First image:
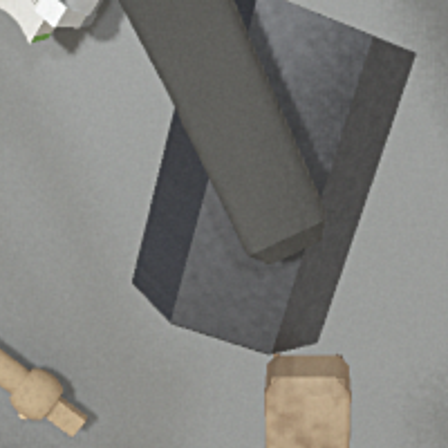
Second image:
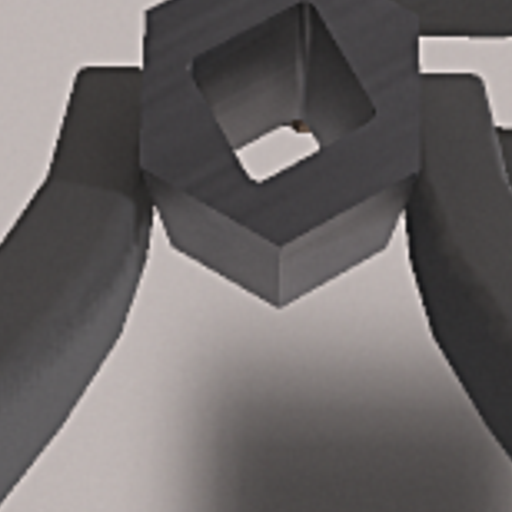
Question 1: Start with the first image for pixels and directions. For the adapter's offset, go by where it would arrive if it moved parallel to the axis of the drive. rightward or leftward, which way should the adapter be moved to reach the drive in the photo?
rightward

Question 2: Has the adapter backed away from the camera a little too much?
Yes

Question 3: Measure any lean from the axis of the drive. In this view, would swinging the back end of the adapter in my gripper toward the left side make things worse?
No

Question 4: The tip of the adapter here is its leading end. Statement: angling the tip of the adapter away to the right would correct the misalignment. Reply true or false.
true

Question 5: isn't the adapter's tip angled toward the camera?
yes
